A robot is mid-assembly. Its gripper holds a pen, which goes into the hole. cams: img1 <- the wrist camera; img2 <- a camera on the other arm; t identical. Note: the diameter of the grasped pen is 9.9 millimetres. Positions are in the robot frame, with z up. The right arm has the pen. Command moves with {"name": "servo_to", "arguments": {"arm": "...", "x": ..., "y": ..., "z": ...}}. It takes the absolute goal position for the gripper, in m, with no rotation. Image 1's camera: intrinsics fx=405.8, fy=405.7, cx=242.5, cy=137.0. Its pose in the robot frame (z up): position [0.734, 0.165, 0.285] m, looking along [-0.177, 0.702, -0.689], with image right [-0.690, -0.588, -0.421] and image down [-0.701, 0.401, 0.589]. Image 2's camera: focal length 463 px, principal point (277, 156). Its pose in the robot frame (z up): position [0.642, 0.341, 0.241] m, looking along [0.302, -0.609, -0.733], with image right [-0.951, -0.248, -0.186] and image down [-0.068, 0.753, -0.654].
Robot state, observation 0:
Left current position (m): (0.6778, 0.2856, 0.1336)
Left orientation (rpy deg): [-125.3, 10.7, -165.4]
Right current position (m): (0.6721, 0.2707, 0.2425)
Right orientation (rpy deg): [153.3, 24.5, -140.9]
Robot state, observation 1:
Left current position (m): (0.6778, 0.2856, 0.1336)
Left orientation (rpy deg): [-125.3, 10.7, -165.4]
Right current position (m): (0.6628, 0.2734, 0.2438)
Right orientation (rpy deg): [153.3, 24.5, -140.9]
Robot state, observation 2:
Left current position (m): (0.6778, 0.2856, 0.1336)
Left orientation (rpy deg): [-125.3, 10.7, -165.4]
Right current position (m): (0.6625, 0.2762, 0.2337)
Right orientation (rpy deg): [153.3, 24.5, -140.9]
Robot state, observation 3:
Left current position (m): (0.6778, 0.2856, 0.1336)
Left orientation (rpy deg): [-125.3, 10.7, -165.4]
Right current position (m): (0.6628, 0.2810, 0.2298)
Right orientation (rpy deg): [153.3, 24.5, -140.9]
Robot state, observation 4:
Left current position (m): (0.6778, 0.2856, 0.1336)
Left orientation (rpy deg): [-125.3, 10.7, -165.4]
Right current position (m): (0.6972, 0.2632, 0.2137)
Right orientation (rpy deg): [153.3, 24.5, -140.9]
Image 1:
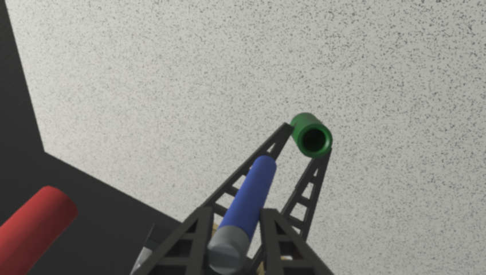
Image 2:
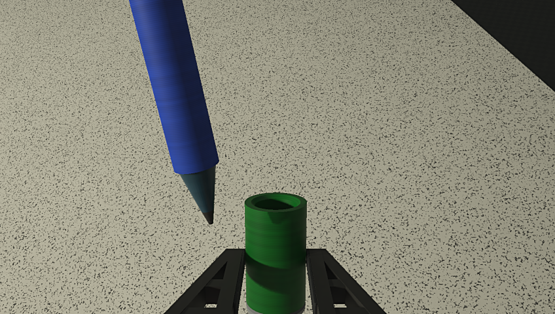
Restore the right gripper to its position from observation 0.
{"name": "servo_to", "arguments": {"arm": "right", "x": 0.6721, "y": 0.2707, "z": 0.2425}}

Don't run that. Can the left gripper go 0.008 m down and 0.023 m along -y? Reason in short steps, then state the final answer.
Now at (0.6778, 0.2856, 0.1336)
Move by (0.0000, -0.0230, -0.0080)
x: 0.6778 + 0.0000 = 0.6778
y: 0.2856 - 0.0230 = 0.2626
z: 0.1336 - 0.0080 = 0.1256
Answer: {"name": "servo_to", "arguments": {"arm": "left", "x": 0.6778, "y": 0.2626, "z": 0.1256}}

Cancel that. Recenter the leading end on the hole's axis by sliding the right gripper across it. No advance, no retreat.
{"name": "servo_to", "arguments": {"arm": "right", "x": 0.6885, "y": 0.2470, "z": 0.2015}}
